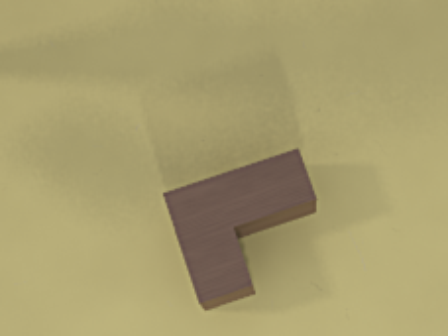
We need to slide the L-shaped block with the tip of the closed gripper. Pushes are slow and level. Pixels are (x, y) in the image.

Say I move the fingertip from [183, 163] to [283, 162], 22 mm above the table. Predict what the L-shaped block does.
It slides, and turns clockwise by about 10° (seen from above).
